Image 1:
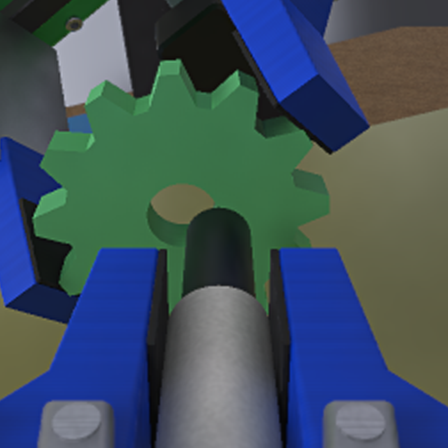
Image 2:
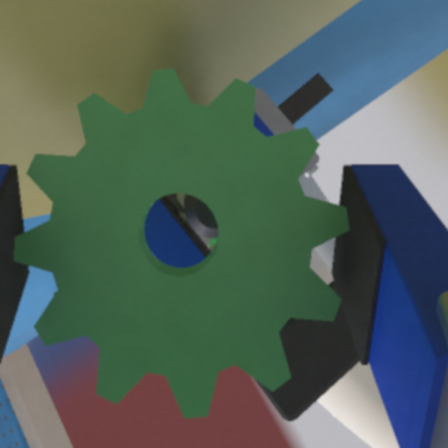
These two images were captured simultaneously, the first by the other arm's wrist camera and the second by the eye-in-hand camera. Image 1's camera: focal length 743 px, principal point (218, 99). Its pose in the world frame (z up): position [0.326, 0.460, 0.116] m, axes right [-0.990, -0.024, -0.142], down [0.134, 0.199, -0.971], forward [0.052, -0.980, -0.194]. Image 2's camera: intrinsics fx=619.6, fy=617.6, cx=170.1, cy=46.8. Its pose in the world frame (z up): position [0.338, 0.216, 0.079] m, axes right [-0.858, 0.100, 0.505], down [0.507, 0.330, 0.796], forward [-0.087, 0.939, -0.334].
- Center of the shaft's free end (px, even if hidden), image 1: (218, 229)
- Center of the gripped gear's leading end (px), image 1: (182, 216)
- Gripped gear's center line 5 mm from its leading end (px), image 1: (182, 203)
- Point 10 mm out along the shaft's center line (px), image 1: (218, 202)
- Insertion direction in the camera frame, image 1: [0.00, 0.36, -0.93]
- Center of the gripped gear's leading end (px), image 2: (181, 229)
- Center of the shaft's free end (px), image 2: (214, 209)
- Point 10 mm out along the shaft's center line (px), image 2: (217, 213)
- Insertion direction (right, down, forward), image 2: [0.01, 0.19, 0.98]
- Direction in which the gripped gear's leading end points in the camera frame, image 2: [0.06, 0.19, 0.98]
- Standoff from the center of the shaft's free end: 0.8 cm
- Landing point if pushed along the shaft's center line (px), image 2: (180, 224)
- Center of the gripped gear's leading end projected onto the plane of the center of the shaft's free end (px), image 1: (180, 238)
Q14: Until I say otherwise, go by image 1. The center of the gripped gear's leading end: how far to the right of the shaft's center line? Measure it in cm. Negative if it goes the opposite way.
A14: -0.7
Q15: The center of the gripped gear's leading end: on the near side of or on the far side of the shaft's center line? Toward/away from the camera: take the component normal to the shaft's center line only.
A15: Far side
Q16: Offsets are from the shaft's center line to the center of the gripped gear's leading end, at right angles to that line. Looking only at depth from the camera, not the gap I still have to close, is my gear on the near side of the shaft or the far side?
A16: It's on the far side.
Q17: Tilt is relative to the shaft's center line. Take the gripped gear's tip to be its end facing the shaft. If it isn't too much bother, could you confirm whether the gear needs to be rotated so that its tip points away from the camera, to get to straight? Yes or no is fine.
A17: Yes
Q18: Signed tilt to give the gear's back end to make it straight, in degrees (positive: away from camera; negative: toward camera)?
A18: -1.8°
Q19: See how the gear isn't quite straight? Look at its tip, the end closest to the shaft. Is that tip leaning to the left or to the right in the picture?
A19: Right
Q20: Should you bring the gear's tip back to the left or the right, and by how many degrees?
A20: The left, 1.9°
